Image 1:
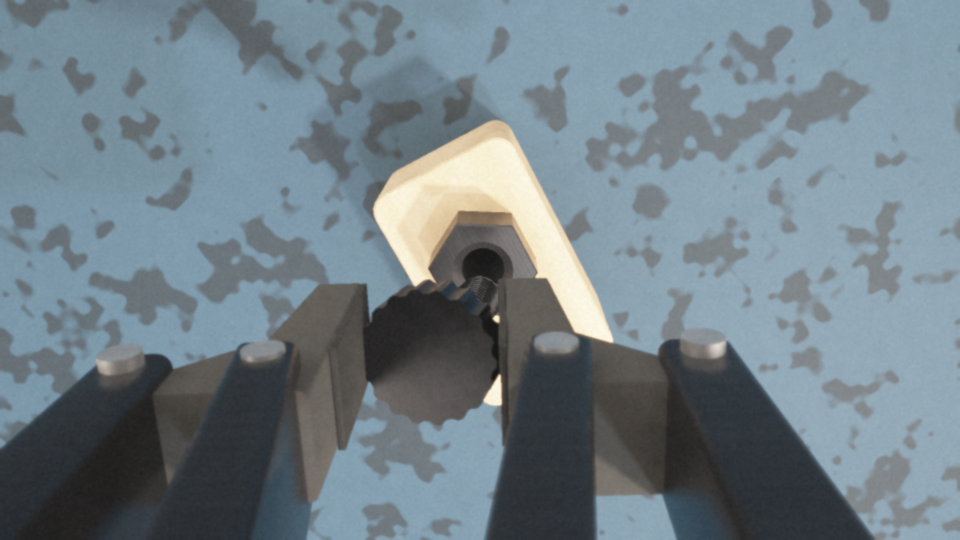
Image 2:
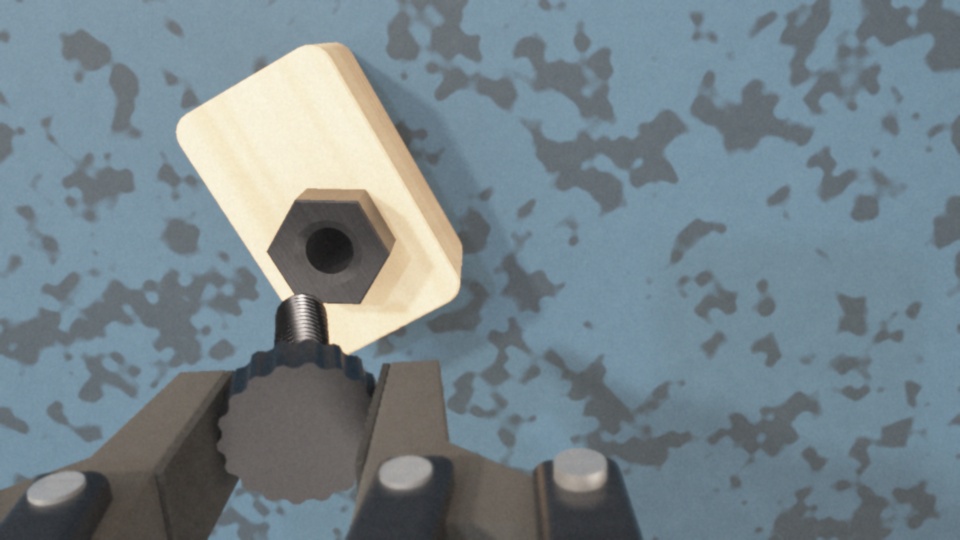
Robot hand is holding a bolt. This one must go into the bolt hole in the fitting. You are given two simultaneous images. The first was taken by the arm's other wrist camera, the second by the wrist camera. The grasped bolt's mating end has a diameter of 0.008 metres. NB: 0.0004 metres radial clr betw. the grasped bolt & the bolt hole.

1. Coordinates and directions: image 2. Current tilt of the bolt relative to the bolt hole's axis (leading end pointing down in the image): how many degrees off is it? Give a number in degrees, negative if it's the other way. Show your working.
Leading end at (301, 315)
30 mm back along its center line: (303, 421)
If it were straight, that would be at (247, 403)
The difference has a component of 20.9 px down in the image
At about 7.65 px/mm, that's 20.9 / 7.65 = 2.7 mm
Its rear end leans asin(2.7 / 30) = 5° that way, so its leading end points up in the image
=> -5
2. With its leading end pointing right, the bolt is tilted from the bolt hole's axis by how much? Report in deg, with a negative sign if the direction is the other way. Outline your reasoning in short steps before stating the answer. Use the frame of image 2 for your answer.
Leading end at (301, 315)
30 mm back along its center line: (303, 421)
If it were straight, that would be at (247, 403)
The difference has a component of 52.1 px right
At about 8.42 px/mm, that's 52.1 / 8.42 = 6.2 mm
Its rear end leans asin(6.2 / 30) = 12° that way, so its leading end points left
=> -12
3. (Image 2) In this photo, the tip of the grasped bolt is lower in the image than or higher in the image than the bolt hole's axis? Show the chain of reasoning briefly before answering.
Leading end at (301, 315), bolt hole at (327, 253)
Gap along the axis ≈ 24.2 mm
Pushed straight in, it lands at (329, 270)
Its miss has a component of 16.6 px down in the image
Scale that way ≈ 5.29 px/mm
Offset = 16.6 / 5.29 = 3.1 mm
=> lower
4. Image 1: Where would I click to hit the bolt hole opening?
(482, 271)
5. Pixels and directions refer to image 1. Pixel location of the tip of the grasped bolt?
(480, 297)
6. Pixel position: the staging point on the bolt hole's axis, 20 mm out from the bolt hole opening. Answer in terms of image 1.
(481, 306)
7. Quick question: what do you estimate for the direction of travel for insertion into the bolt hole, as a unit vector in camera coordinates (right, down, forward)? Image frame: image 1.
[0.01, -0.31, 0.95]
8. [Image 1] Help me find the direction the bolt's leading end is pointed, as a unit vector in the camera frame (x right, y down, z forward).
[0.22, -0.21, 0.95]
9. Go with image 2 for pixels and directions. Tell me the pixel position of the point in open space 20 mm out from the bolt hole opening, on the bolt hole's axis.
(304, 288)
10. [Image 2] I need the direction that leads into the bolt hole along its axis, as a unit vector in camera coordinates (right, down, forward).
[0.00, -0.29, 0.96]
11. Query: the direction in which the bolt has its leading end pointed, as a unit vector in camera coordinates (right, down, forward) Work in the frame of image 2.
[-0.21, -0.37, 0.91]
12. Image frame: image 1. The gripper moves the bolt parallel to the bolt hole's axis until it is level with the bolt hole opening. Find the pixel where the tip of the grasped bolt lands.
(482, 256)
